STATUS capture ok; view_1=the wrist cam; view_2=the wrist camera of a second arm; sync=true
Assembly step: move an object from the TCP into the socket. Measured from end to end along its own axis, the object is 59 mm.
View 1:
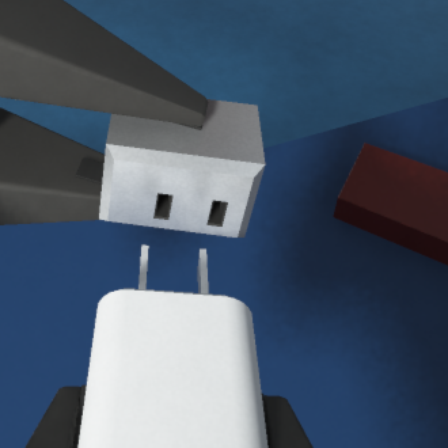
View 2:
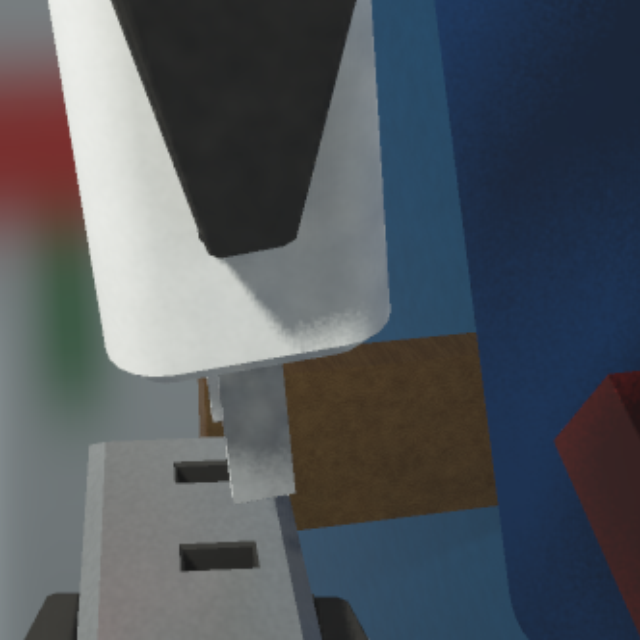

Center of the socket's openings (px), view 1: (190, 210)
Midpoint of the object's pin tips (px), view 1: (173, 256)
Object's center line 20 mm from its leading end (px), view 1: (172, 334)
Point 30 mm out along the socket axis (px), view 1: (189, 329)
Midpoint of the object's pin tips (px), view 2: (250, 453)
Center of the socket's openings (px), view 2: (213, 511)
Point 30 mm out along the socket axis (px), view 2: (210, 280)
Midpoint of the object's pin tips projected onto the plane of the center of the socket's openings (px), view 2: (250, 531)
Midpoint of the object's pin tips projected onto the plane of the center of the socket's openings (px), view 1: (174, 219)
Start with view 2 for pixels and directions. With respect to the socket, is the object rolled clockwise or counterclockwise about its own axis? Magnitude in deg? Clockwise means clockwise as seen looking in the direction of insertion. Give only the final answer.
4° counterclockwise
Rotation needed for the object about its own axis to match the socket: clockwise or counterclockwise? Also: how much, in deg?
4° clockwise
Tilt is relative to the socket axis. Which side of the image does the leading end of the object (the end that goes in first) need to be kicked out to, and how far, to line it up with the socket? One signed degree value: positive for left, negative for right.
6°
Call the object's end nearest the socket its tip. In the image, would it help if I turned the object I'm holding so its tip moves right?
No
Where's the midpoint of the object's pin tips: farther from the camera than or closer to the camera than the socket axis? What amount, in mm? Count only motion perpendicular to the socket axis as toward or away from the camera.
2.8 mm closer
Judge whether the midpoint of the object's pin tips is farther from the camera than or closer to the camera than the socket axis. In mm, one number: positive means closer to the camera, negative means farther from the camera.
2.8
